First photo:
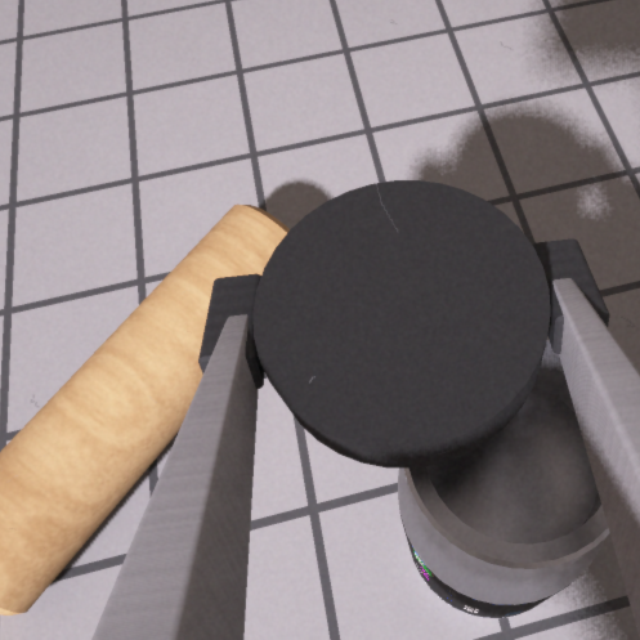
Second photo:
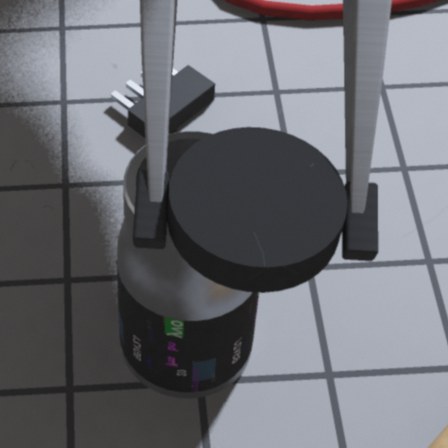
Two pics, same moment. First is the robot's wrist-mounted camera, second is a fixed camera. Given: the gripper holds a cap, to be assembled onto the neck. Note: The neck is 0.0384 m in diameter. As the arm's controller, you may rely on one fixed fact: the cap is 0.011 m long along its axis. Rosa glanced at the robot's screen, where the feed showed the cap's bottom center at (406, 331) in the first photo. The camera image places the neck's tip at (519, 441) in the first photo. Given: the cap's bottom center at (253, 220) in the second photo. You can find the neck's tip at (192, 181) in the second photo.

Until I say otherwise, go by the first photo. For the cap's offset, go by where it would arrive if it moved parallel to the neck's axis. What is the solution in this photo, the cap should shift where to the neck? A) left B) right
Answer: B
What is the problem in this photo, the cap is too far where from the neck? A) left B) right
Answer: A
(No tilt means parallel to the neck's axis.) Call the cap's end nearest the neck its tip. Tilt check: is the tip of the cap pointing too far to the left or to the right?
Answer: right
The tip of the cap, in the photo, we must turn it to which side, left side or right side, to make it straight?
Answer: left
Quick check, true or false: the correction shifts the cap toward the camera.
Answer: True
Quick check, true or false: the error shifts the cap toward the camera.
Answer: False
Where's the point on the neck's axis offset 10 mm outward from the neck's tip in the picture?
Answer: (525, 422)
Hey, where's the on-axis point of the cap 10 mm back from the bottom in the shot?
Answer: (401, 304)
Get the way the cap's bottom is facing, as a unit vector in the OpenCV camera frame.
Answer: [0.06, 0.48, 0.87]
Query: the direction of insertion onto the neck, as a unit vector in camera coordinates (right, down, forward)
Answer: [0.02, 0.49, 0.87]
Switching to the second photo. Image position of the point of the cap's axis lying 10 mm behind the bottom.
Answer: (257, 196)
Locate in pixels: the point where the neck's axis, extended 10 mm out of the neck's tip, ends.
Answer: (193, 158)
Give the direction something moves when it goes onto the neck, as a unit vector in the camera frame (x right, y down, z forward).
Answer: [0.01, 0.66, 0.75]
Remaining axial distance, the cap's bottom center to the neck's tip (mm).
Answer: 7.7 mm
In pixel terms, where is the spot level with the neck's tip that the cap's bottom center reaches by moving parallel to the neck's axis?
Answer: (251, 238)
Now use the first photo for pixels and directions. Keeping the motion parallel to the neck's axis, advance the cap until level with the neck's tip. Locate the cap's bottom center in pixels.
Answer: (408, 349)
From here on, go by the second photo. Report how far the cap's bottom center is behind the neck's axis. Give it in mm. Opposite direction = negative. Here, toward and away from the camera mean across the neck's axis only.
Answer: -17.6
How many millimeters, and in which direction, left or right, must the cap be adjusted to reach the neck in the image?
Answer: 16.8 mm, left
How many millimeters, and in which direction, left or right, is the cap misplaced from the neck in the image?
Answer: 16.8 mm, right
